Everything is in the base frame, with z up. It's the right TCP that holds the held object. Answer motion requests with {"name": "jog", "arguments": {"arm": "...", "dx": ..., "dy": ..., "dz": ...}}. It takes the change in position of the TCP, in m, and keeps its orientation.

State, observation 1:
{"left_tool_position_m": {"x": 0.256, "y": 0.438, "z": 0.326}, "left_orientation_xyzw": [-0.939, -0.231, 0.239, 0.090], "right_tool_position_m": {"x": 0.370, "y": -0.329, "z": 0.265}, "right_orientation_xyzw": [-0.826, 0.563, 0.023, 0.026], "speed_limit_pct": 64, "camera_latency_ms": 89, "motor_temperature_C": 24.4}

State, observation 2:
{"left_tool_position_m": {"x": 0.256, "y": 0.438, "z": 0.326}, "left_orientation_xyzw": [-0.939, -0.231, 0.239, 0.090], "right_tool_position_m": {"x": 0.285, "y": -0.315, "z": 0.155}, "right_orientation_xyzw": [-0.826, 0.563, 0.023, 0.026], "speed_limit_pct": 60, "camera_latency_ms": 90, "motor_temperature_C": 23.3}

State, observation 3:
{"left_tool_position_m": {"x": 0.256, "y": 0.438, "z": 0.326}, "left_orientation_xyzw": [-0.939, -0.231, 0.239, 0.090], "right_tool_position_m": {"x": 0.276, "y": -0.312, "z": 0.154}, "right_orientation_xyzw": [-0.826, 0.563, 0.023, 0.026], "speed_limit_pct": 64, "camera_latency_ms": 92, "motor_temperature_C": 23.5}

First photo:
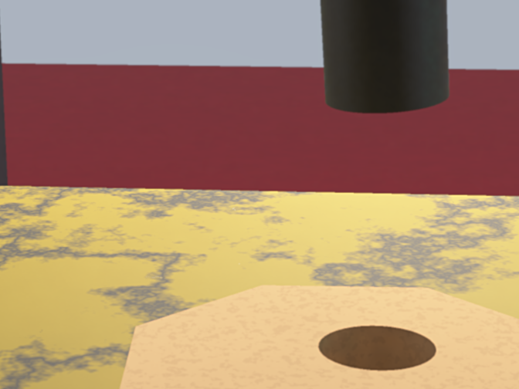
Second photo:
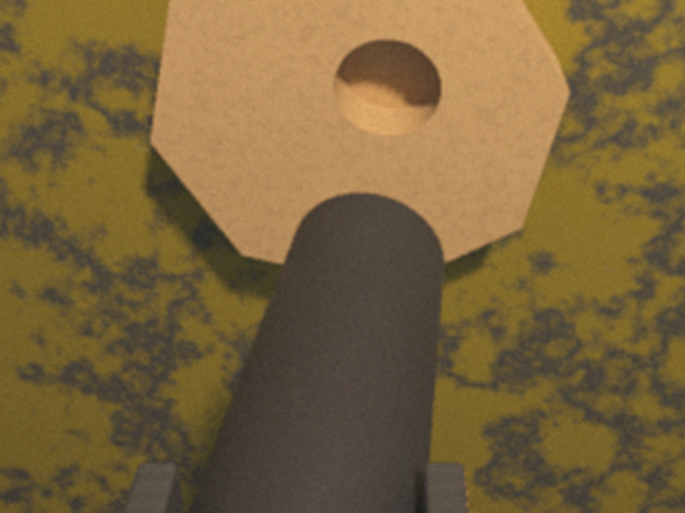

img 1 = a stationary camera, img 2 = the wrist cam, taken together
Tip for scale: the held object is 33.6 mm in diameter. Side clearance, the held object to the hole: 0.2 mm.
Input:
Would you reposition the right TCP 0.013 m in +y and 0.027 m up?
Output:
{"name": "jog", "arguments": {"arm": "right", "dx": 0.000, "dy": 0.013, "dz": 0.027}}
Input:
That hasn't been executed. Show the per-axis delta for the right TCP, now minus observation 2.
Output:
{"x": -0.009, "y": 0.003, "z": -0.001}
